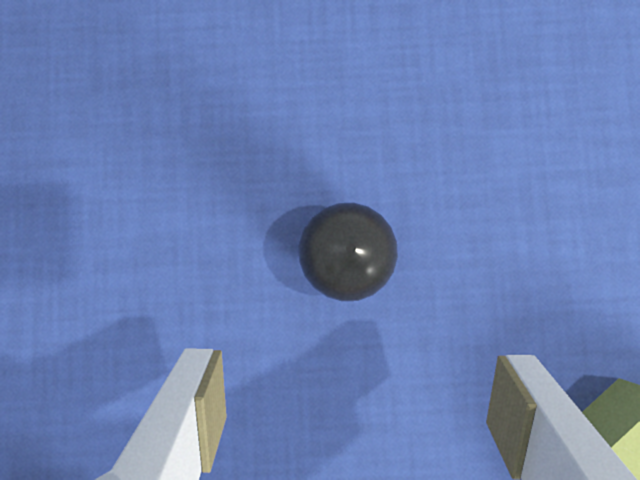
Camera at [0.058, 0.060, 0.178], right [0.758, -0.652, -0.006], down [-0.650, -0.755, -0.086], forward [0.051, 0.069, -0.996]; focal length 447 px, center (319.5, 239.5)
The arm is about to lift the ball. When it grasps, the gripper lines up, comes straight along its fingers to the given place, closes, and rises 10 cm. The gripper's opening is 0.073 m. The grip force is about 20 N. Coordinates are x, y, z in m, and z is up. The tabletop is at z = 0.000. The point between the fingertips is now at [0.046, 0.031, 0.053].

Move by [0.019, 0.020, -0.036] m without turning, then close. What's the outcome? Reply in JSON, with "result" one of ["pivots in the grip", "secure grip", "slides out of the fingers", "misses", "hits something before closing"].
{"result": "secure grip"}
